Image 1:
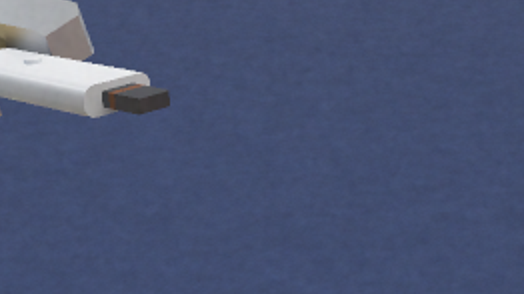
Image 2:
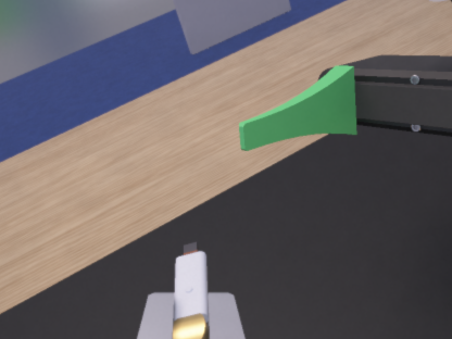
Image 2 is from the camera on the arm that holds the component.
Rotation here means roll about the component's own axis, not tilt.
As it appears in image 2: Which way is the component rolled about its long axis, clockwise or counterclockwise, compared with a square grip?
Counterclockwise

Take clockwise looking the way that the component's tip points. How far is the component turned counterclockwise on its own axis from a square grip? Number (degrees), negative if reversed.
+18

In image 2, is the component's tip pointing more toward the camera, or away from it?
Away

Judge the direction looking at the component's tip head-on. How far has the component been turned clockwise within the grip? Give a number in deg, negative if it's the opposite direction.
+18

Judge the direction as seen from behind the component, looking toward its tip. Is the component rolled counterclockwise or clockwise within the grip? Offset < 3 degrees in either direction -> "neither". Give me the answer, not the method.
Counterclockwise
